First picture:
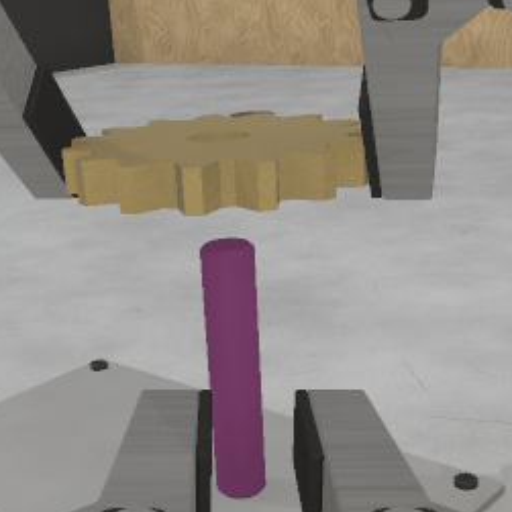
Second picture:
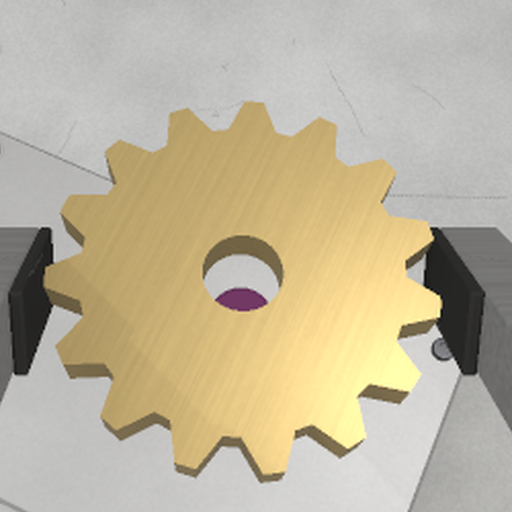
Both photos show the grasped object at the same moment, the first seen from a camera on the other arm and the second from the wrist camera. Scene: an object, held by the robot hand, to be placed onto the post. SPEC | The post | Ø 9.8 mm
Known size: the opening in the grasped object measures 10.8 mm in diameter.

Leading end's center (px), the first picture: [220, 178]
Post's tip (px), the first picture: [226, 244]
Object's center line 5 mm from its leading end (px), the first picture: [218, 149]
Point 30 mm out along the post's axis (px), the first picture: [216, 66]
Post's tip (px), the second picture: [241, 316]
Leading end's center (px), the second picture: [240, 290]
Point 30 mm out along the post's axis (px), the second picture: [249, 239]
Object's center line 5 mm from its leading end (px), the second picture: [242, 278]
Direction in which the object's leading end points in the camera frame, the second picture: [-0.01, 0.40, 0.92]
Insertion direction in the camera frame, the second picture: [0.00, 0.40, 0.92]
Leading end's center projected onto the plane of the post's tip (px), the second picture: [238, 316]
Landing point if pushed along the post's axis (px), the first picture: [224, 244]
